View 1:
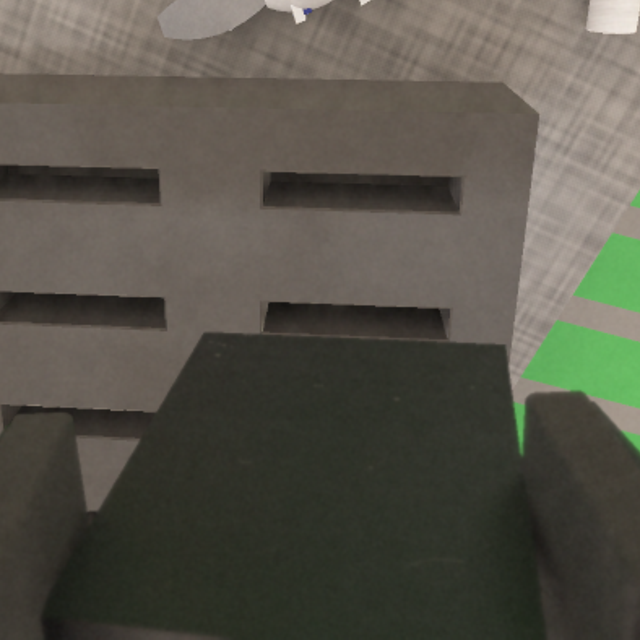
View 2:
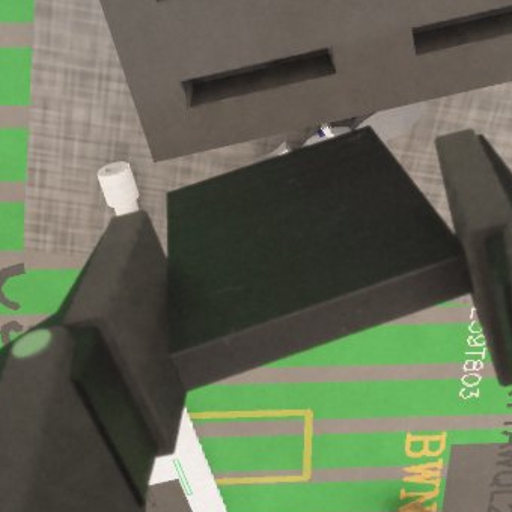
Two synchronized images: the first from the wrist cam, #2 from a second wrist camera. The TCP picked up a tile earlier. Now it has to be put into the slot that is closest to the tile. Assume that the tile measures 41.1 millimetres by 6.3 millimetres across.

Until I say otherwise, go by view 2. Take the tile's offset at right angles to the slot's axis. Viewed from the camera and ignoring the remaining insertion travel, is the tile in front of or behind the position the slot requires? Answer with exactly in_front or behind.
in_front
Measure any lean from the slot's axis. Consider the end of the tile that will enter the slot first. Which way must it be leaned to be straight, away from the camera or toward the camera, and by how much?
Toward the camera, 3°
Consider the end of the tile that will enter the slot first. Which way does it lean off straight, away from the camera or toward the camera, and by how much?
Away from the camera, 3°
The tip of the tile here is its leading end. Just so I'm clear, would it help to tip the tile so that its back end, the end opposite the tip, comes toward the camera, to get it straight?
No
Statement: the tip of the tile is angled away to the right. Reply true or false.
false
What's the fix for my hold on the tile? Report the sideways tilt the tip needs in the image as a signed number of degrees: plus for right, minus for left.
6°
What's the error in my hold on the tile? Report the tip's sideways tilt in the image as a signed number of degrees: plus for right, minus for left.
-6°
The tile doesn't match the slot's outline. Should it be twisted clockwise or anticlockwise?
clockwise
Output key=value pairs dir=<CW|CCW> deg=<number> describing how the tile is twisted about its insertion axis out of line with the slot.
dir=CCW deg=3
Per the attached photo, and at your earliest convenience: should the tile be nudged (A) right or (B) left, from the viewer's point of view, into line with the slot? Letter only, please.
B
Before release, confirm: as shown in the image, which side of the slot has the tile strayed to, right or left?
Right
